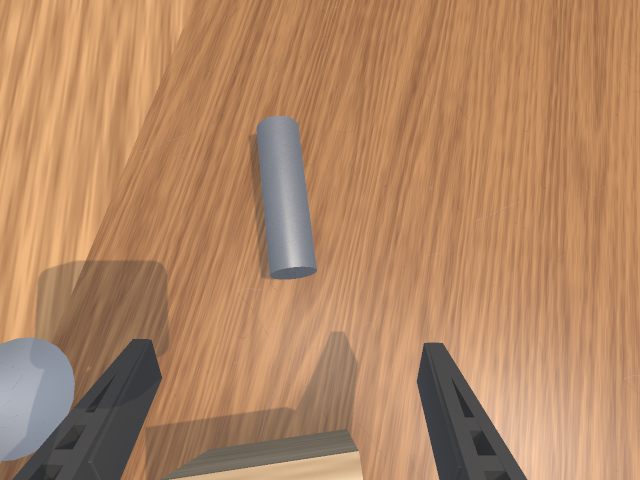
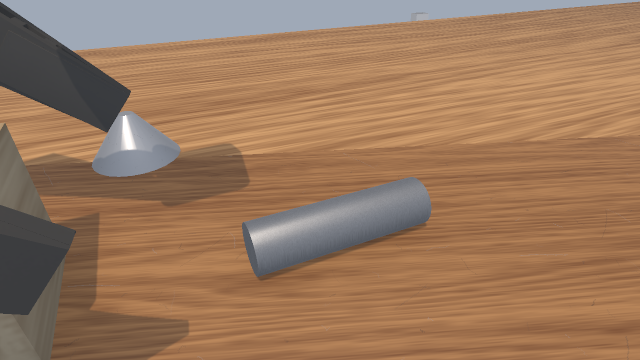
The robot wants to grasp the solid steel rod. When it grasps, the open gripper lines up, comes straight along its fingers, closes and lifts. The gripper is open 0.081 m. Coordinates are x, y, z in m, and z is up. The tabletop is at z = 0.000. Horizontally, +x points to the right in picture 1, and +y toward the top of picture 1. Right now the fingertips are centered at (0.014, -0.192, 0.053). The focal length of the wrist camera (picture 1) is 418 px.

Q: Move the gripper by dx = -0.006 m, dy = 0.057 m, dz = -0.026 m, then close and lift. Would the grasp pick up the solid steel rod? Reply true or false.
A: false

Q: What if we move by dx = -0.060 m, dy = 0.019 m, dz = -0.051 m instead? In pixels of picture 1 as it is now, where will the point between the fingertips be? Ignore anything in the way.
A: (162, 320)

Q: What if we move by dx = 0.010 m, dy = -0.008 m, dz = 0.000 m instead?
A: (321, 387)
